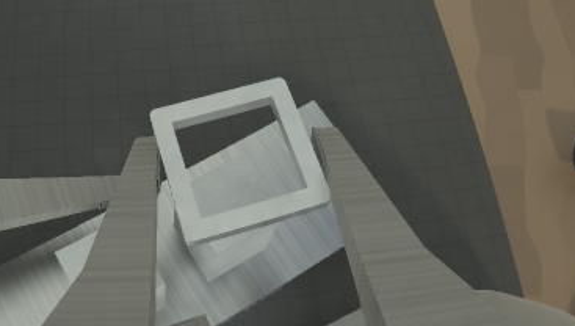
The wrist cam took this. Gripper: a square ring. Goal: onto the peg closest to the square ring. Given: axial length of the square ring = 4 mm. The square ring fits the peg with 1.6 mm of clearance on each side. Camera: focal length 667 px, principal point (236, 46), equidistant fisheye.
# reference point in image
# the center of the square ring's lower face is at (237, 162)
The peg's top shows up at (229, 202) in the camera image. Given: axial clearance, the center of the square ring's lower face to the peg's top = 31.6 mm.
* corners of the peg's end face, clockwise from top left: (175, 189), (240, 153), (283, 215), (216, 254)
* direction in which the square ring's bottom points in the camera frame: [-0.03, 0.56, 0.83]
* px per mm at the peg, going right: 3.6
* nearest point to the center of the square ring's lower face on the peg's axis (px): (241, 157)
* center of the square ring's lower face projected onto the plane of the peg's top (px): (225, 206)
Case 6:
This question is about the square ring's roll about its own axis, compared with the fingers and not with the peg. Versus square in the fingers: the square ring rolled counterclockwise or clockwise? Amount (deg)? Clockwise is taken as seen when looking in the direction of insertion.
13° counterclockwise
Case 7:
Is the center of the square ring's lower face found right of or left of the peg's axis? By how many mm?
1 mm left
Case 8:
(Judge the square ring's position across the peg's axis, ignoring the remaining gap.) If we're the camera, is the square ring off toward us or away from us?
toward us
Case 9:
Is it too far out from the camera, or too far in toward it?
Too far in toward the camera, 1 mm.
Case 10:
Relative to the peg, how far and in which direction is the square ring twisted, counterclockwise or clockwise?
It's twisted 15° clockwise.
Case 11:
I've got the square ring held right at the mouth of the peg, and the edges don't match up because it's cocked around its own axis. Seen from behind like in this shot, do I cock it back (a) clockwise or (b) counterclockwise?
b
